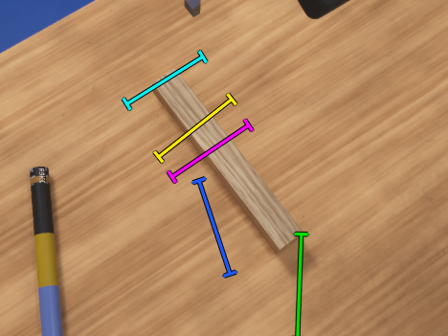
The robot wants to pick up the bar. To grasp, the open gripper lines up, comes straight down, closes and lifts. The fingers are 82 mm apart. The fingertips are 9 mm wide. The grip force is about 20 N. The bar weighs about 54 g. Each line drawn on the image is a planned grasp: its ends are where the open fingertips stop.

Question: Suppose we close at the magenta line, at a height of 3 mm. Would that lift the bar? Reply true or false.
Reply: true
